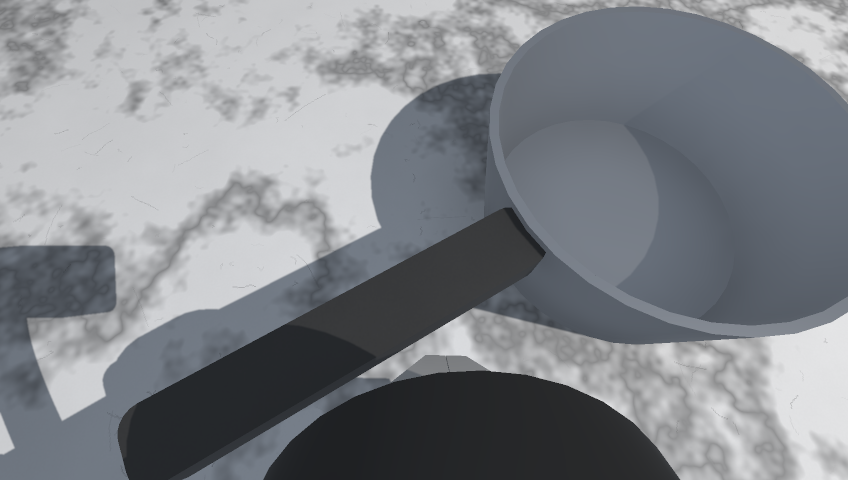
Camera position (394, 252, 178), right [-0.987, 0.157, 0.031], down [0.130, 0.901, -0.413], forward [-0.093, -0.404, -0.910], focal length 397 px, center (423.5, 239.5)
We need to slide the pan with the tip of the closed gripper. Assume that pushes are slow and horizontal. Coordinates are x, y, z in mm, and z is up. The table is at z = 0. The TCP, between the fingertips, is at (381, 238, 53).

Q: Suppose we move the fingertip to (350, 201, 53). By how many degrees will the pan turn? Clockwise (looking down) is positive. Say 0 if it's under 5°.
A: 9

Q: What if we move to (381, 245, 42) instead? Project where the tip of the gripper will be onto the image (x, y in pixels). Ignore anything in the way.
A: (446, 390)
